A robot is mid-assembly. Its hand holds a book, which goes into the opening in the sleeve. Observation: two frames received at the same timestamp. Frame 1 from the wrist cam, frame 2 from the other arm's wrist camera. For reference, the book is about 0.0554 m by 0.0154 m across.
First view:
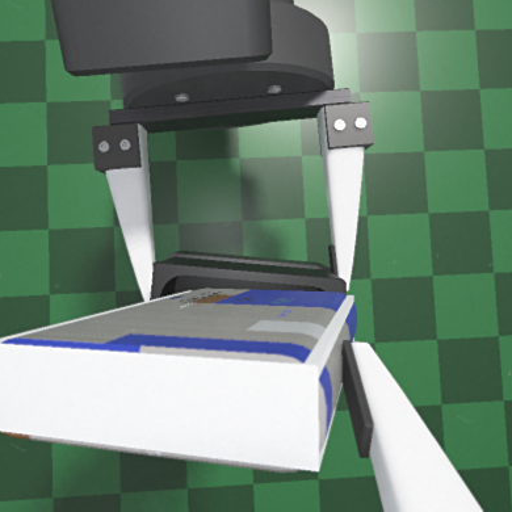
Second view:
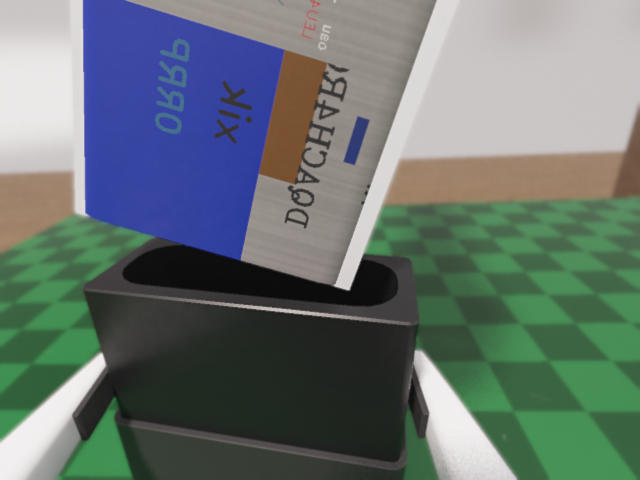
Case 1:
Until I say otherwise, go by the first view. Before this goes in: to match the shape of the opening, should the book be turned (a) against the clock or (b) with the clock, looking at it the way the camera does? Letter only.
b

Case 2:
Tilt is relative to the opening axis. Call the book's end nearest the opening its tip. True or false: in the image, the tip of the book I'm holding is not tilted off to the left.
True

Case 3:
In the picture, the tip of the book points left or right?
right

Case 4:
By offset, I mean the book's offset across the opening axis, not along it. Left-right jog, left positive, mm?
7.2 mm
